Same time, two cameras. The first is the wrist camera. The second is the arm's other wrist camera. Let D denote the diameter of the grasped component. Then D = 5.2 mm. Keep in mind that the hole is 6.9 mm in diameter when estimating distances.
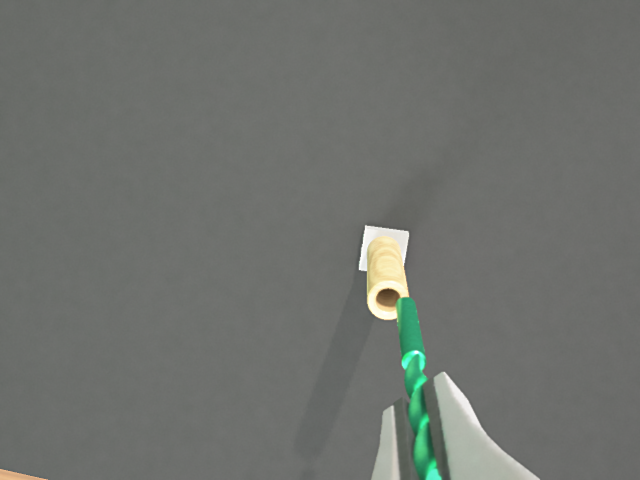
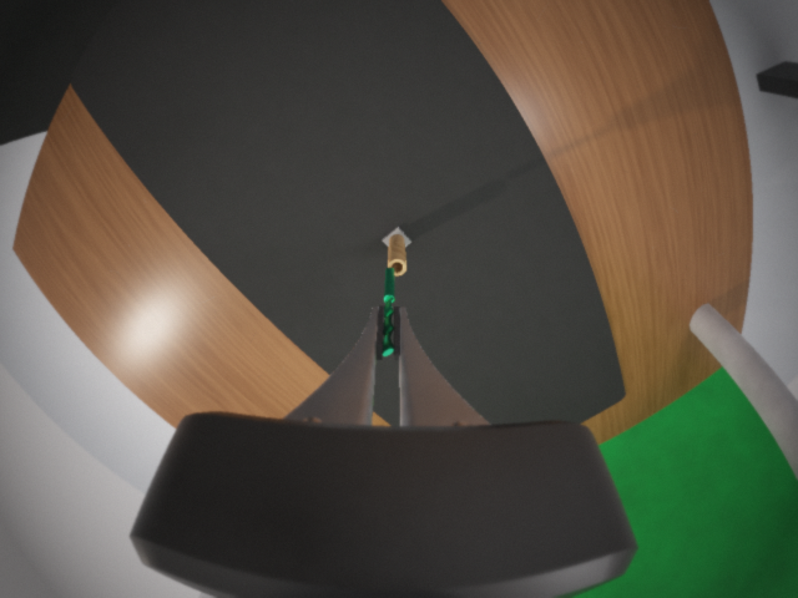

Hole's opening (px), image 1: [388, 301]
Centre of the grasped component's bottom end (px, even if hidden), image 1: [405, 305]
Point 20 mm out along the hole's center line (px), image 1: [391, 332]
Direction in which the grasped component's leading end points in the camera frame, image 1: [0.06, -0.30, 0.95]
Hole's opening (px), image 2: [397, 267]
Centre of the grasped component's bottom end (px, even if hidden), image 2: [389, 270]
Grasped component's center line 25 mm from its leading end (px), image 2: [389, 292]
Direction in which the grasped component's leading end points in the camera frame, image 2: [-0.01, -0.53, 0.85]
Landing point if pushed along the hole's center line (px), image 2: [390, 265]
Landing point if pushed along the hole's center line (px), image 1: [403, 295]
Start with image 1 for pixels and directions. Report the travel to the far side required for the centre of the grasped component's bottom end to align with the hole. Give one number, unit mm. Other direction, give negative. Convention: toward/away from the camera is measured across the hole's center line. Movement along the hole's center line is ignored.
+1
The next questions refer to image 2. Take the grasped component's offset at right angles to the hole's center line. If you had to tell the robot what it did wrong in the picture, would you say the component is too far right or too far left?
I'd say it's too far left.
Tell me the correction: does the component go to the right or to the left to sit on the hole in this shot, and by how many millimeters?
To the right, 4 millimeters
